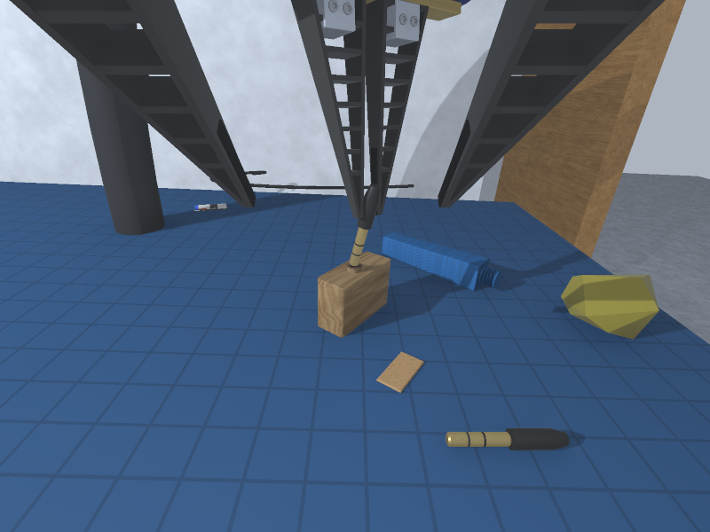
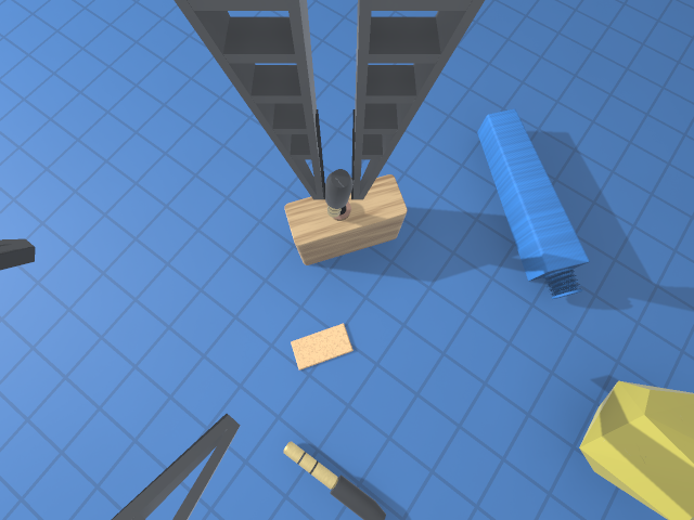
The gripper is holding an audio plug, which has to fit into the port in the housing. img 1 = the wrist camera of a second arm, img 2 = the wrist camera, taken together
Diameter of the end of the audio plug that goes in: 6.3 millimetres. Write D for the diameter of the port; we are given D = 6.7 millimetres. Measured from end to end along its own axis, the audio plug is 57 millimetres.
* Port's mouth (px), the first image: (354, 265)
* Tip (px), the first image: (353, 264)
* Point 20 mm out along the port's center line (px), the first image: (355, 238)
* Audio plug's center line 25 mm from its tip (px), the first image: (362, 232)
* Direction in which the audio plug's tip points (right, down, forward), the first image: [-0.23, 0.80, 0.55]
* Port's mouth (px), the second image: (339, 208)
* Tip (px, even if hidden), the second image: (333, 211)
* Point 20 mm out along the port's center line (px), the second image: (338, 189)
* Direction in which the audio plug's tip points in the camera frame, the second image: [-0.07, 0.06, 1.00]
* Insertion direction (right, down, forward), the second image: [0.00, 0.27, 0.96]
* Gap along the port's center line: 2 mm
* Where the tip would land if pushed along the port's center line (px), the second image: (334, 213)
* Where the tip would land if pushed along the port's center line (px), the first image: (353, 267)
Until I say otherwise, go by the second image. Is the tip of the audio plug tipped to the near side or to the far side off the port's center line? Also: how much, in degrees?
Far side, 13°
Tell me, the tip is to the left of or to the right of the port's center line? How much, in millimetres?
Left, 3 mm
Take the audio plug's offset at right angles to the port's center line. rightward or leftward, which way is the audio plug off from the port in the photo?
leftward
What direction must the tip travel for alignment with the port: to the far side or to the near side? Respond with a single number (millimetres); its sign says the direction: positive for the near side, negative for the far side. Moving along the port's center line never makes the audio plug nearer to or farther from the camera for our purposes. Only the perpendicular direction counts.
-2
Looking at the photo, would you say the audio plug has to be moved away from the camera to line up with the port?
Yes
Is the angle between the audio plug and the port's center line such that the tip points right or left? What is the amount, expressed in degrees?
Left, 3°
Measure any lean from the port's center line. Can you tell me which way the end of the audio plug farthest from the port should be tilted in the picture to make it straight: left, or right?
Left
